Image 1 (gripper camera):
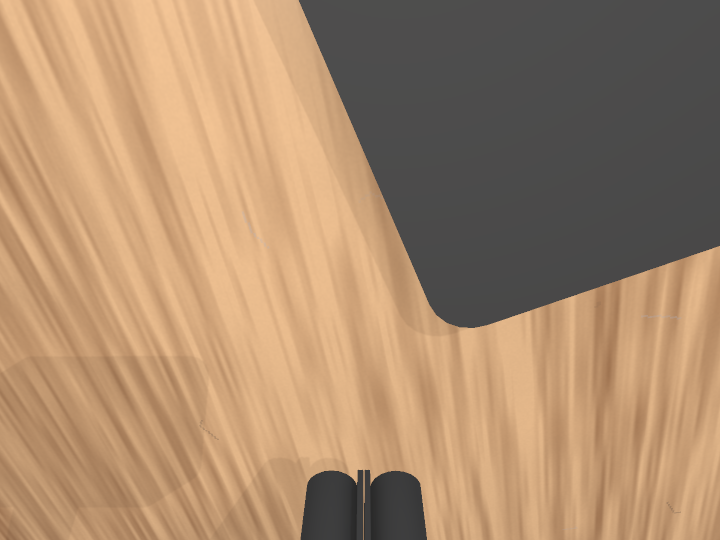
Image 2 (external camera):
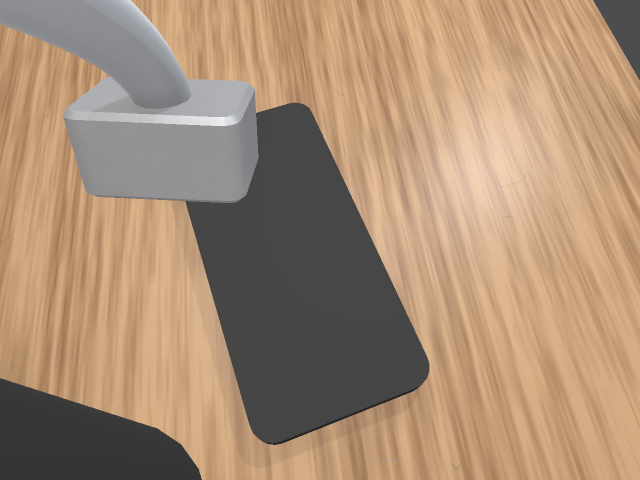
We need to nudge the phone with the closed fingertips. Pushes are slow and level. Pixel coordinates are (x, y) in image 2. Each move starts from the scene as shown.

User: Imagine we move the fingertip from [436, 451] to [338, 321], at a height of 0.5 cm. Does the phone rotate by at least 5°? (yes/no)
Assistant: no

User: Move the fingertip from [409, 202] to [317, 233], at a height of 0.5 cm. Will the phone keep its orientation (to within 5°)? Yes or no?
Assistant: Yes

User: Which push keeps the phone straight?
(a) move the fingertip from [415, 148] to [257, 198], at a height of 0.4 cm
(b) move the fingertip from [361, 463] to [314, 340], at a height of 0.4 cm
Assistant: (b)

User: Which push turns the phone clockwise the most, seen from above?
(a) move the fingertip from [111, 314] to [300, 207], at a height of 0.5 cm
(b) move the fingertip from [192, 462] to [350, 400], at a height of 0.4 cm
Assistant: (a)

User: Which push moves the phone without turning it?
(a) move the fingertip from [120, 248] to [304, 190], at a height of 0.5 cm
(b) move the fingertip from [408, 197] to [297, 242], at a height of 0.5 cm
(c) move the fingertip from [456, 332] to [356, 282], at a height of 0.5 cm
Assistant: (b)

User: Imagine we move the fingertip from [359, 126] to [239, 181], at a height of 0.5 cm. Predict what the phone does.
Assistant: It slides, and turns counterclockwise by about 30° (seen from above).

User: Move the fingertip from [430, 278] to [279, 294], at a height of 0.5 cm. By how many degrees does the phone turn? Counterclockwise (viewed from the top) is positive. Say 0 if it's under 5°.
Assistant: -30

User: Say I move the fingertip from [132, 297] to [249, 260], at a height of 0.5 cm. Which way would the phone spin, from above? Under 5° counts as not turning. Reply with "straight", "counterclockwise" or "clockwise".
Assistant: straight
